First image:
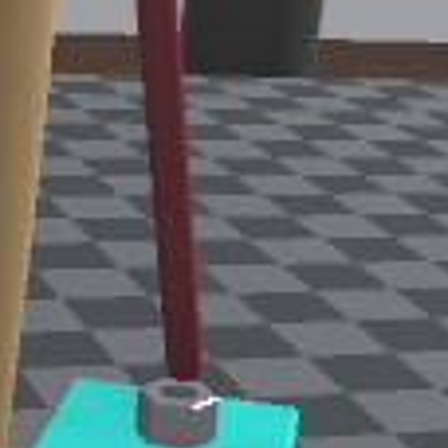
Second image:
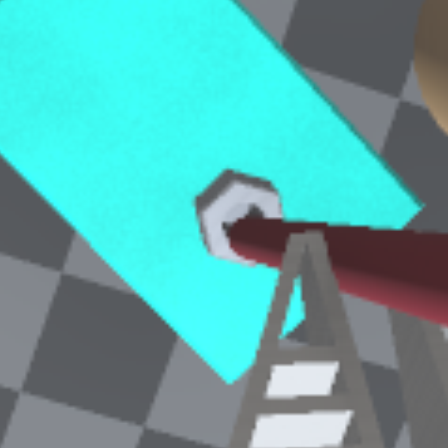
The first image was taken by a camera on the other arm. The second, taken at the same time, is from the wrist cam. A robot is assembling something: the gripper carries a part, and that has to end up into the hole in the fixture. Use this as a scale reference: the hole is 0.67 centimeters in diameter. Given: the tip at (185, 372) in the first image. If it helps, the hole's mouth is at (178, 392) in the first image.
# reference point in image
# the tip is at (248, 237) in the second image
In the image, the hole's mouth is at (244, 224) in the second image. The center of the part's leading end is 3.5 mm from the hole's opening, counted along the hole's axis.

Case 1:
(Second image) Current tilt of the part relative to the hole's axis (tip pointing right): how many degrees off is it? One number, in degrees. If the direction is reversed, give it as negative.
3
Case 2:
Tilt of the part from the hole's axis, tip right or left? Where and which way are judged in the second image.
Right
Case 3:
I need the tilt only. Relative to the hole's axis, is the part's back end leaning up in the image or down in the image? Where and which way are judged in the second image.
Up
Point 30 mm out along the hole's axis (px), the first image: (195, 222)
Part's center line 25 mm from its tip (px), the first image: (175, 240)
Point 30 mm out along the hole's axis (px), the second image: (284, 282)
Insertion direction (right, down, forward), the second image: [0.02, -0.12, 0.99]
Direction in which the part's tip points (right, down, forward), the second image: [0.06, 0.11, 0.99]
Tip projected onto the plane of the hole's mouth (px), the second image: (244, 231)
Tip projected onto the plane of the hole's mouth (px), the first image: (183, 390)
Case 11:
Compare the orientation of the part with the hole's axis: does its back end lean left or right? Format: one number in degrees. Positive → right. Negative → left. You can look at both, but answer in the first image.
-9
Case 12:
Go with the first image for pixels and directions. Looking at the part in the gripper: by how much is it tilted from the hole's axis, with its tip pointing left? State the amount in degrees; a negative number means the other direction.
-9
